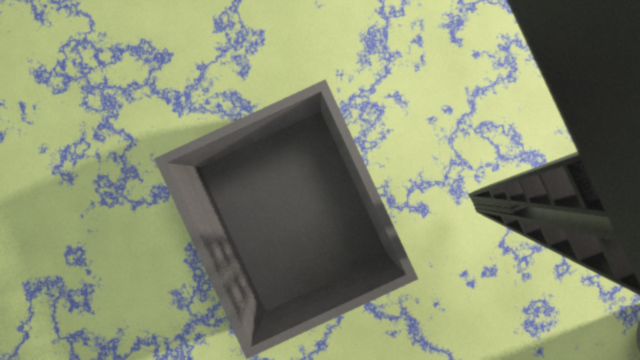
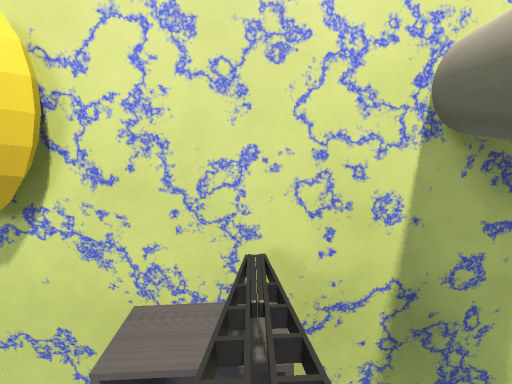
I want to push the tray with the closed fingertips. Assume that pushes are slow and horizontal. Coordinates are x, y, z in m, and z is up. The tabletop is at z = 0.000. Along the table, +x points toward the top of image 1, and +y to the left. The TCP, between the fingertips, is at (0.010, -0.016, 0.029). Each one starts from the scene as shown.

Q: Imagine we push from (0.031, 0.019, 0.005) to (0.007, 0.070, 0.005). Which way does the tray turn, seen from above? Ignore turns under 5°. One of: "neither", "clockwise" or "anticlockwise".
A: neither

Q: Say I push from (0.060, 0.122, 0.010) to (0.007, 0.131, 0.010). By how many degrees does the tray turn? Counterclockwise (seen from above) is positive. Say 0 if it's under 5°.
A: 26

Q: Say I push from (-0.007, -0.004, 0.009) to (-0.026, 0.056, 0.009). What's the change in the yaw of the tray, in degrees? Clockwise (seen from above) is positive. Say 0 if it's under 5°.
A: 22
